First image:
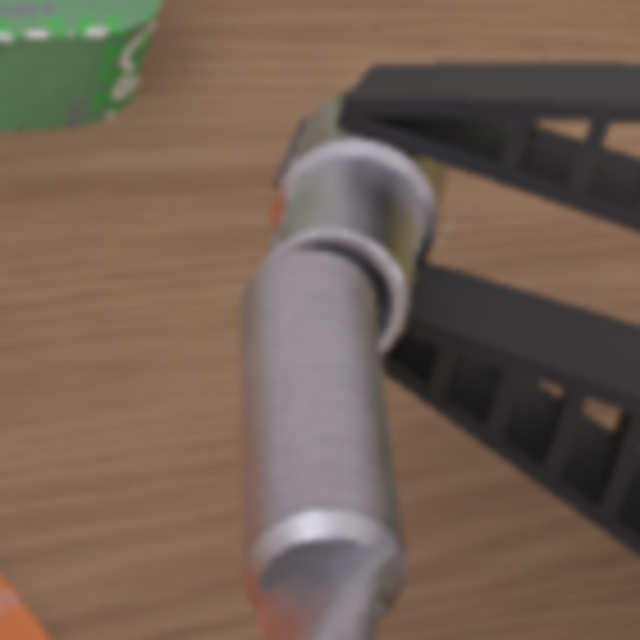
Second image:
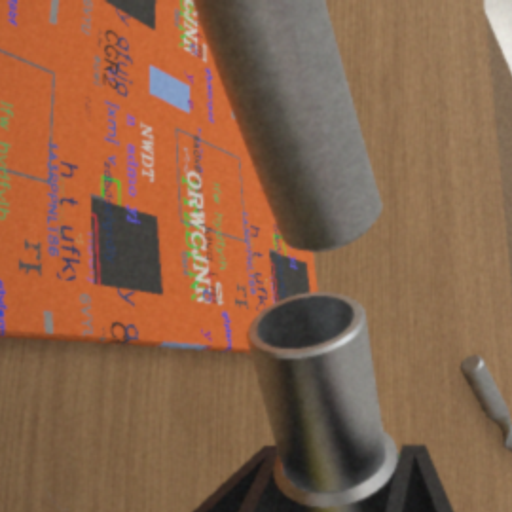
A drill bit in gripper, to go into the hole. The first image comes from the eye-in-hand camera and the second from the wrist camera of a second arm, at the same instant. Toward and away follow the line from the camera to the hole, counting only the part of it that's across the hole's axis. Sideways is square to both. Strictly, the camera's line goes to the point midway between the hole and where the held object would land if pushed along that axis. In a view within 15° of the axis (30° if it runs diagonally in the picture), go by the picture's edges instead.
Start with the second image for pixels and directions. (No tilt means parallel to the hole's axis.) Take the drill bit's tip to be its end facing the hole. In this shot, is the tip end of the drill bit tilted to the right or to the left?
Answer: It's tilted to the right.

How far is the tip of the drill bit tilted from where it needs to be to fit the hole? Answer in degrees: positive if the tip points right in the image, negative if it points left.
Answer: +10°

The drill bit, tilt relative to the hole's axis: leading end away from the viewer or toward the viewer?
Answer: Away

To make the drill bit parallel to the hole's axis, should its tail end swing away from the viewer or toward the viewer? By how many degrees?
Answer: 8° away
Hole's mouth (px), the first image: (330, 304)
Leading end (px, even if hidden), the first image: (307, 301)
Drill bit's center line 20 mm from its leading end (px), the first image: (315, 438)
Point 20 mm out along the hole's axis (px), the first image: (304, 397)
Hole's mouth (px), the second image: (305, 320)
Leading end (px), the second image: (333, 226)
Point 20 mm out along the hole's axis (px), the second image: (277, 165)
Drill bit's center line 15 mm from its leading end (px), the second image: (295, 112)
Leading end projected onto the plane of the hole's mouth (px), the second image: (346, 311)
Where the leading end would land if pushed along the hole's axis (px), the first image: (322, 253)

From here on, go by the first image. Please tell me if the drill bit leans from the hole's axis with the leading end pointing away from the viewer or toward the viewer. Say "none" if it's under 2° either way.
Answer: Toward
